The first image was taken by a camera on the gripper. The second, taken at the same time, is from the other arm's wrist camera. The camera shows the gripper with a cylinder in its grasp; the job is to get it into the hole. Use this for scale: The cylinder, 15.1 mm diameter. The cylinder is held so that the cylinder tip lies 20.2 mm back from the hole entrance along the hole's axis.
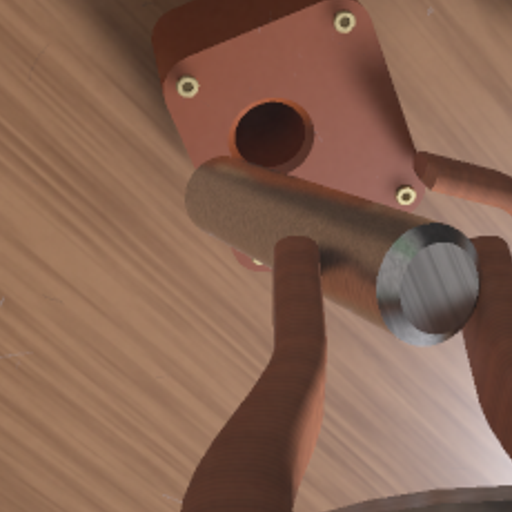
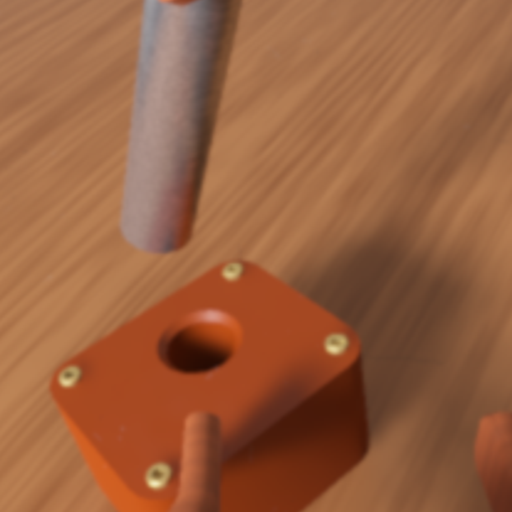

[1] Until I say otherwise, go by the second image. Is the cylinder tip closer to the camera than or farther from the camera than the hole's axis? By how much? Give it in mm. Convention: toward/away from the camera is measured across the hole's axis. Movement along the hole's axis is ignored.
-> 13.8 mm farther

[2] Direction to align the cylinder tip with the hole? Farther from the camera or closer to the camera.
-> closer
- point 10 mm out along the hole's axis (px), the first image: (280, 159)

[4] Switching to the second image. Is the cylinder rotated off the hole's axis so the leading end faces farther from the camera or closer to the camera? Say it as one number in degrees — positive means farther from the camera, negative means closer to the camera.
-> 13

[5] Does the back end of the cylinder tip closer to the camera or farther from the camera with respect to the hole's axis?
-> closer
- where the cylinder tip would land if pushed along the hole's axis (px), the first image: (205, 148)
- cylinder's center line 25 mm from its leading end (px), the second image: (171, 139)

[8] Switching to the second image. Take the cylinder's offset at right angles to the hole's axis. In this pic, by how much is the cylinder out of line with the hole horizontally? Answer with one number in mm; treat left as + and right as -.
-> +2.1 mm

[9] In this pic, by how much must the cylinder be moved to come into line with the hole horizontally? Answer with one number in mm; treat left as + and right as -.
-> -2.1 mm

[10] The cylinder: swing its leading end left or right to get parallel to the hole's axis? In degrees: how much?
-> 18 deg right

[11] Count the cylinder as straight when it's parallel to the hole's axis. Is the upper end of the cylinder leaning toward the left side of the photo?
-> No
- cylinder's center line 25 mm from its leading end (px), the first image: (273, 217)
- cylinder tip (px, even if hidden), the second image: (156, 233)
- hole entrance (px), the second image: (199, 341)
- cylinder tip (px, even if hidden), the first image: (219, 194)
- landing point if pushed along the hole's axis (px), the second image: (177, 303)
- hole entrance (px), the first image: (271, 138)
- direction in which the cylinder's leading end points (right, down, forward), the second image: [-0.19, 0.64, 0.74]
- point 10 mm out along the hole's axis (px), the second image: (189, 307)
